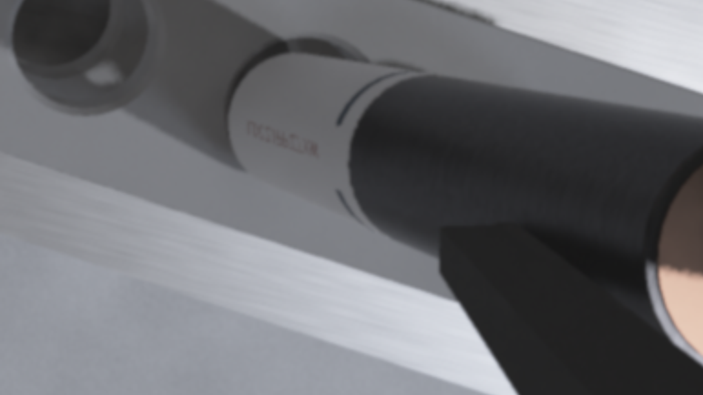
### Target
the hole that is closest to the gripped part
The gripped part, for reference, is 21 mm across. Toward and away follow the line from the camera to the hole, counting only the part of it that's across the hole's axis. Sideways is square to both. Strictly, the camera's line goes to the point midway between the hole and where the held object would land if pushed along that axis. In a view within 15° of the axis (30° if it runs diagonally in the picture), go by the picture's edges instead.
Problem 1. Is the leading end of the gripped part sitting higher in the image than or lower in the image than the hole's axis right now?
lower
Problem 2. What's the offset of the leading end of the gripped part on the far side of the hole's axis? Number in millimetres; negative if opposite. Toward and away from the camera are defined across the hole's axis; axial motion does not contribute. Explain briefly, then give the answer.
Tip at x=293, y=122, hole at x=304, y=110
Gap along the axis ≈ 2.4 mm
Pushed straight in, it lands at x=287, y=117
Its miss has a component of 10.1 px closer to the camera
Scale that way ≈ 6.43 px/mm
Offset = 10.1 / 6.43 = 1.6 mm
=> -1.6
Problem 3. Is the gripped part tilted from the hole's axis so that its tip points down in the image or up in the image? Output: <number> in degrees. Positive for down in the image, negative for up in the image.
9
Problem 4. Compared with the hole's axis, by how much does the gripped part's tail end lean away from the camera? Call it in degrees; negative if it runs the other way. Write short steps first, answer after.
Tip at x=293, y=122
50 mm back along its center line: x=563, y=200
If it were straight, that would be at x=499, y=252
The difference has a component of 26.2 px farther from the camera
At about 9.76 px/mm, that's 26.2 / 9.76 = 2.7 mm
Its tail end leans asin(2.7 / 50) = 3° that way, so its tip points closer to the camera
=> 3
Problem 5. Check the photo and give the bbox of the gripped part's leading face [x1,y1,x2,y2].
[227, 53, 359, 190]
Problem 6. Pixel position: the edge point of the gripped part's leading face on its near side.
x=237, y=86
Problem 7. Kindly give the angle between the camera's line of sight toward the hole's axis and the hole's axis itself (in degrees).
27
